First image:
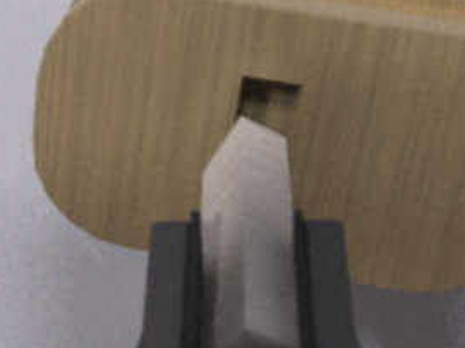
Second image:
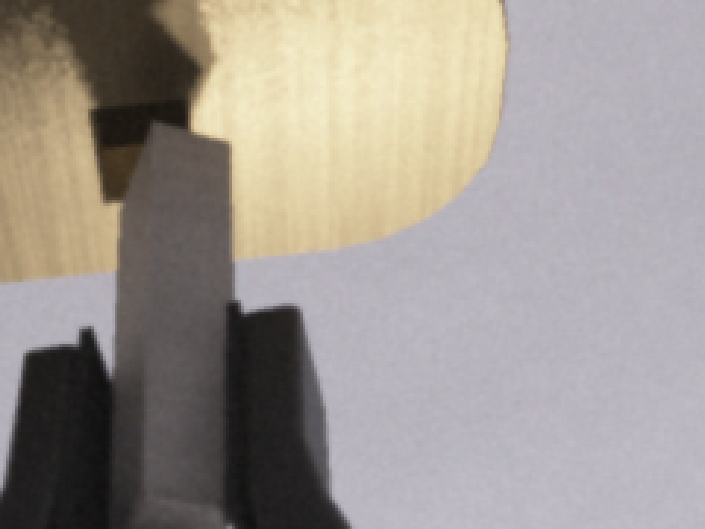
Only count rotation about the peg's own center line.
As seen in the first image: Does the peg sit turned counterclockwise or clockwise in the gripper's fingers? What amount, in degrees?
31 degrees clockwise
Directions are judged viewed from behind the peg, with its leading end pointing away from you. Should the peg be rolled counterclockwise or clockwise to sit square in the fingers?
Counterclockwise
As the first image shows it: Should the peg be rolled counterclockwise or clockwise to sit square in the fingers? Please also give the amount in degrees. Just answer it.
31 degrees counterclockwise
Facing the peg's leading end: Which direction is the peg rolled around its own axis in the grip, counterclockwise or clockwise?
Counterclockwise
